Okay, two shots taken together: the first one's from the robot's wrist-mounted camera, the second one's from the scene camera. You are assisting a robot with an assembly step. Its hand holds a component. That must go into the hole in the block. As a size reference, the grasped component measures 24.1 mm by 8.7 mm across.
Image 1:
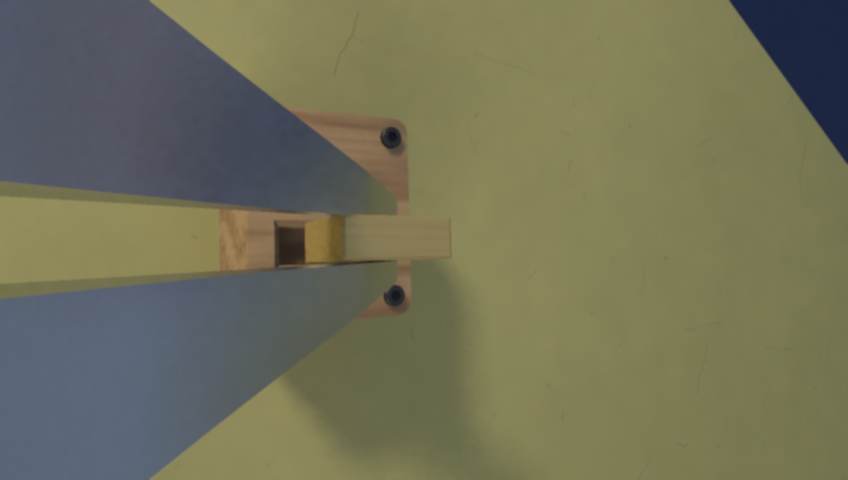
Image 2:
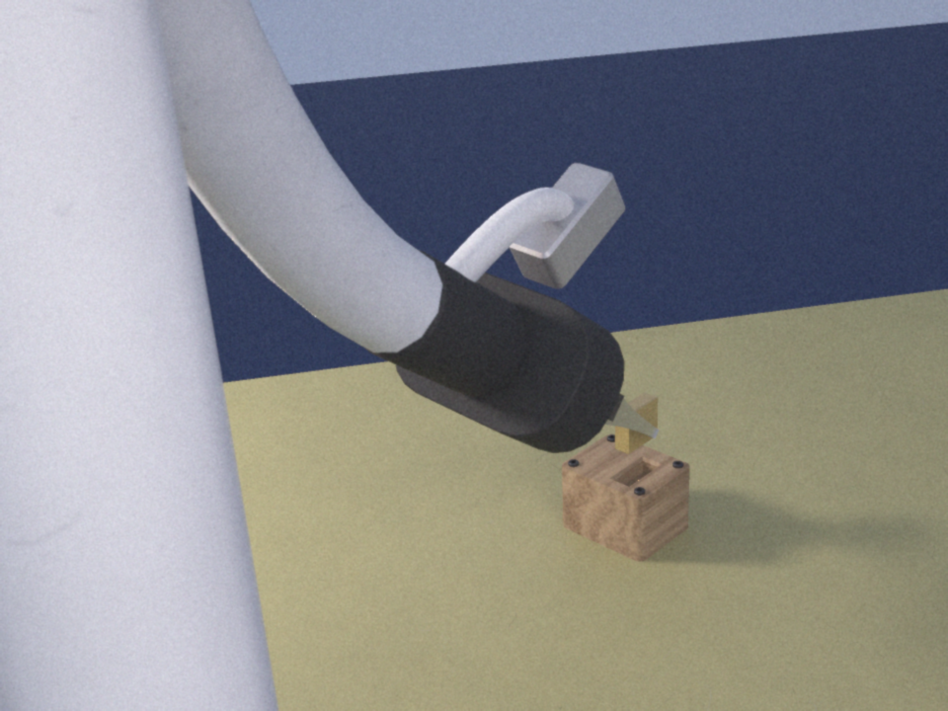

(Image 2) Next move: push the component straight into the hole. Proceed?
Yes. It's lined up and straight, so push it straight in.
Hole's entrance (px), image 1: (329, 245)
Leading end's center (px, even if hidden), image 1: (354, 242)
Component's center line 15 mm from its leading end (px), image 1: (382, 239)
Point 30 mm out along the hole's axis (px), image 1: (377, 240)
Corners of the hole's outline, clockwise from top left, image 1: (280, 226), (373, 227), (374, 263), (281, 265)
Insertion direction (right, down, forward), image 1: [-0.49, 0.05, 0.87]
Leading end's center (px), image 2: (636, 442)
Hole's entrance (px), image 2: (635, 471)
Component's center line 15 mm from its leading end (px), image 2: (636, 417)
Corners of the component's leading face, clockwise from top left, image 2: (616, 449), (643, 431), (655, 436), (628, 454)
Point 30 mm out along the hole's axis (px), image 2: (636, 420)
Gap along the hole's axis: 16.8 mm
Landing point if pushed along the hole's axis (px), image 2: (636, 471)
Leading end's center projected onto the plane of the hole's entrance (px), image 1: (329, 245)
